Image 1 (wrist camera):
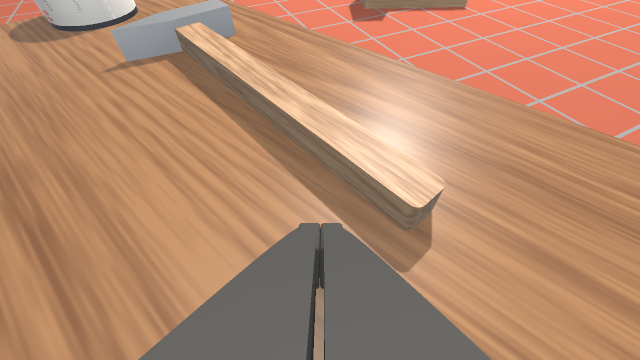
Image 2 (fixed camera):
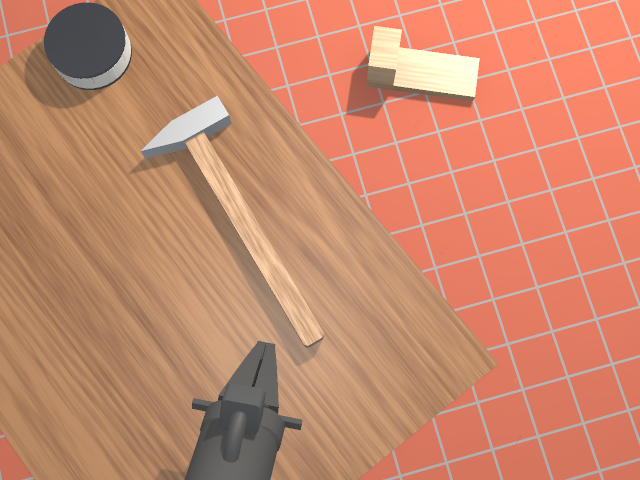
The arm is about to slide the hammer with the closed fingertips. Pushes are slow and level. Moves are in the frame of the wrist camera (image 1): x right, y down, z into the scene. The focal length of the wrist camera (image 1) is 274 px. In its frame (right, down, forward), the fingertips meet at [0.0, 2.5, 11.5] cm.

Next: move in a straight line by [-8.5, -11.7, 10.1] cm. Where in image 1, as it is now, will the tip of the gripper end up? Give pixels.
[212, 64]

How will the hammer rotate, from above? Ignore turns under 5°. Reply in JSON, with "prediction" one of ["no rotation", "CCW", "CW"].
{"prediction": "CCW"}

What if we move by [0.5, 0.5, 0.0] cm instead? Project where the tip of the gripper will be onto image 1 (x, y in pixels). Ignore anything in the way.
[331, 251]

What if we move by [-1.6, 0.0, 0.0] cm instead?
[281, 240]

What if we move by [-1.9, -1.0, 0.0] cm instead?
[275, 215]

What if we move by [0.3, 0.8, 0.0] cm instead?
[327, 258]
